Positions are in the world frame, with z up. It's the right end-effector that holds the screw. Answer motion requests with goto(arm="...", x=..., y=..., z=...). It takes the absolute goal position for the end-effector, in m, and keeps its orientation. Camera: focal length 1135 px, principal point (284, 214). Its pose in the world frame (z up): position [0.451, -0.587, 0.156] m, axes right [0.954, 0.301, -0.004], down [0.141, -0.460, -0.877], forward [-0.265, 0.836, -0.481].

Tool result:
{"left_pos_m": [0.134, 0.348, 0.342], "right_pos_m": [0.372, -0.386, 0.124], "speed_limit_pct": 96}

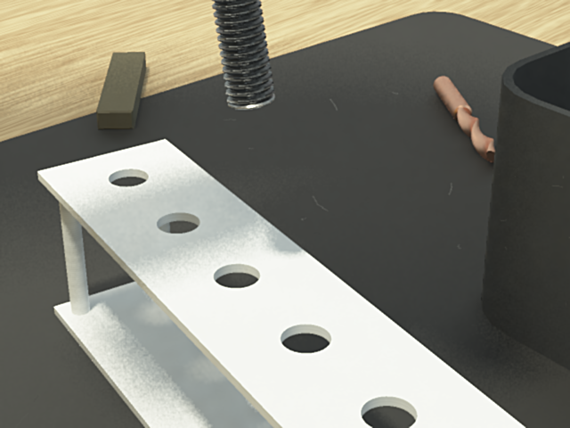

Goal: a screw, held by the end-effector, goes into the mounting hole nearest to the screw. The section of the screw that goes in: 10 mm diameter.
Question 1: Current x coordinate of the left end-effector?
0.134

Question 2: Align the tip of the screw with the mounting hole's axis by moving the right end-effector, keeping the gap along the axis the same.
goto(arm="right", x=0.369, y=-0.389, z=0.124)
